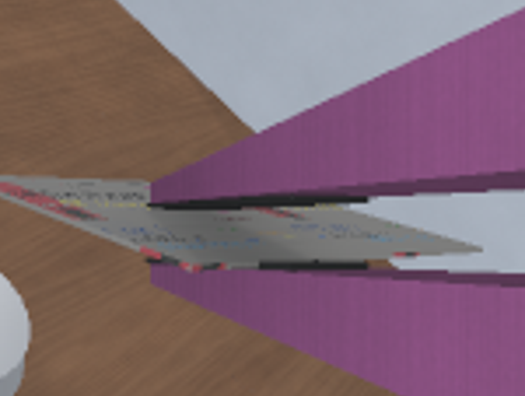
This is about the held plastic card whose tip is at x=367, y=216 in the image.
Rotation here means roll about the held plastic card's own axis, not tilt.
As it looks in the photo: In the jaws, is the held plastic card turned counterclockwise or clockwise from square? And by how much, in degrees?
15.0 degrees clockwise
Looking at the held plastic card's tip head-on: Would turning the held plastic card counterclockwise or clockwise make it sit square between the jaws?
clockwise
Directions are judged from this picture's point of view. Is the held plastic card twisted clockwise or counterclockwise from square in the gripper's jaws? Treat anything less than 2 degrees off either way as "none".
clockwise
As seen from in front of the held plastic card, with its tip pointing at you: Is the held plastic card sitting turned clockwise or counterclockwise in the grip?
counterclockwise
